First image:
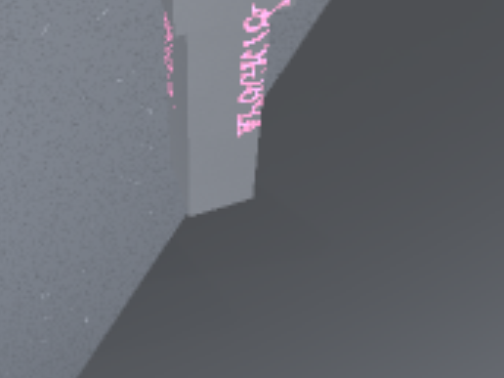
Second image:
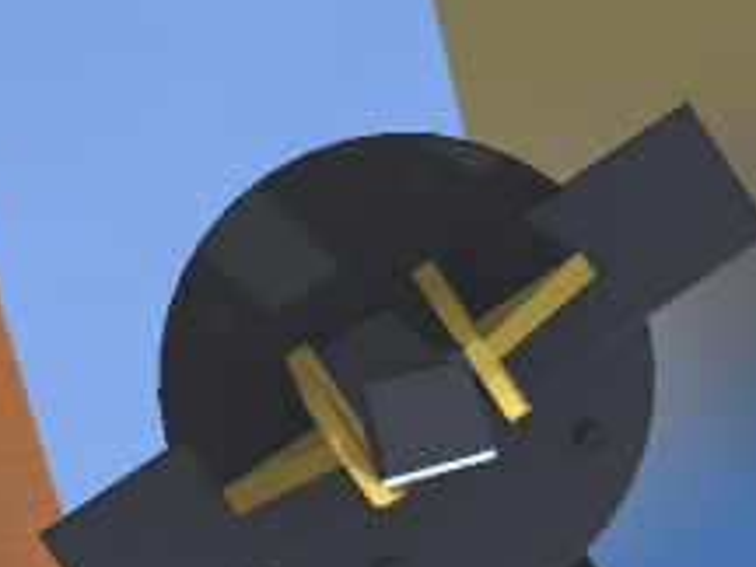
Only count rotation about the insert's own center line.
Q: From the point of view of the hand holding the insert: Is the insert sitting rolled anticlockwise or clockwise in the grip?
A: anticlockwise
